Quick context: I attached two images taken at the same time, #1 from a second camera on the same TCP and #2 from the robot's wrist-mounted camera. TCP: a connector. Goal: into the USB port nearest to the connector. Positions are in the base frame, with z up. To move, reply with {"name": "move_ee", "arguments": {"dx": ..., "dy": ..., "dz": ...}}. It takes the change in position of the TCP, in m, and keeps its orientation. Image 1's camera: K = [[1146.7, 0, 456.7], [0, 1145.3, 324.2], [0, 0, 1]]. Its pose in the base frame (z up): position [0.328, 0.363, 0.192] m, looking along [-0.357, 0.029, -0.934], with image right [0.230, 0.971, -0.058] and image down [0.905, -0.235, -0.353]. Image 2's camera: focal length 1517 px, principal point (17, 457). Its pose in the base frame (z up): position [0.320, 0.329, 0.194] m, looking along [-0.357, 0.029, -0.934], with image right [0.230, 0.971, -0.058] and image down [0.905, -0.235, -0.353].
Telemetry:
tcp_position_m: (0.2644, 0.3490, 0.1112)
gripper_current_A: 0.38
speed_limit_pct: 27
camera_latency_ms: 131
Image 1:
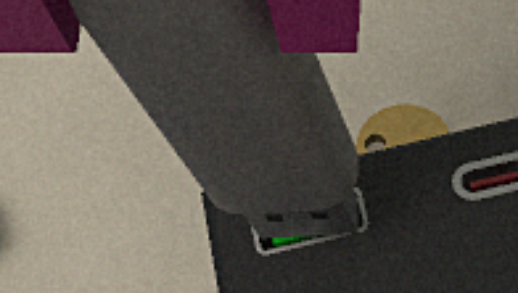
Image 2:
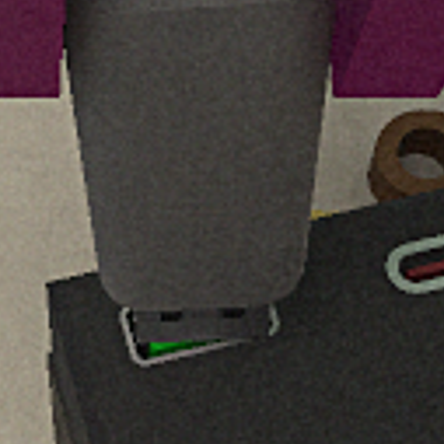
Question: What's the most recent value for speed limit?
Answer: 27%

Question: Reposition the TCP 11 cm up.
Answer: {"name": "move_ee", "arguments": {"dx": 0.0000, "dy": 0.0000, "dz": 0.1100}}
